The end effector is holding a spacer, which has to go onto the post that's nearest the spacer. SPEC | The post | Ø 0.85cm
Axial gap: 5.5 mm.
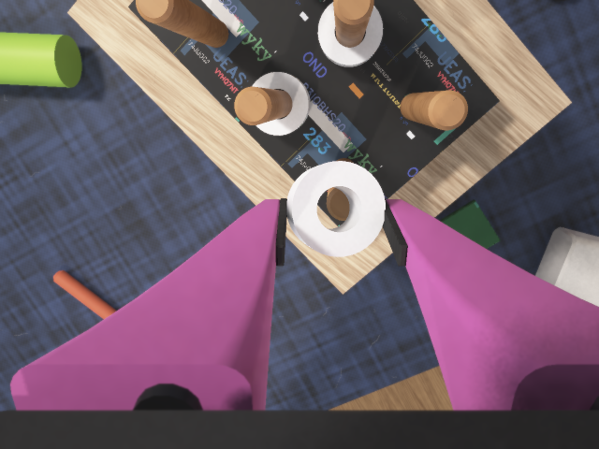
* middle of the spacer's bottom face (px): (329,207)
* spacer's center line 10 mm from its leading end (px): (339,209)
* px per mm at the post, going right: 4.3
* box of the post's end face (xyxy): [330, 189, 359, 218]
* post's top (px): (344,204)
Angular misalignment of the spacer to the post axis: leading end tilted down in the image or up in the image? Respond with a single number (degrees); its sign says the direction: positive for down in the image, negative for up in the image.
11
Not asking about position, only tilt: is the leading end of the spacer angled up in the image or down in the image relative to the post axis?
down
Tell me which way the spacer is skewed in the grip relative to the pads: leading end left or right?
left
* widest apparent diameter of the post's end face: 29 px
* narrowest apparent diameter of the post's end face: 28 px
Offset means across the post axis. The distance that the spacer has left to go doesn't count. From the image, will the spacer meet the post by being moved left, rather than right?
No
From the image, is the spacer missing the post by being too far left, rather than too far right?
Yes
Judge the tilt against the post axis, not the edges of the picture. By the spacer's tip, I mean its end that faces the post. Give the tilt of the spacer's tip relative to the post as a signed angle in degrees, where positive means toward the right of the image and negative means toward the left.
-13°
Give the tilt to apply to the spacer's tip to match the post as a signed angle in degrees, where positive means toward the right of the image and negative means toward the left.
+13°
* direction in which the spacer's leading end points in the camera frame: [-0.14, -0.06, 0.99]
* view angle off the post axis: 12°
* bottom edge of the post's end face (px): (344,218)
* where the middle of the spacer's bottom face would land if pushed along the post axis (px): (329,202)
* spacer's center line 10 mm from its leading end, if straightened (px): (327,218)
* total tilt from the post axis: 17°
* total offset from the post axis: 3.4 mm
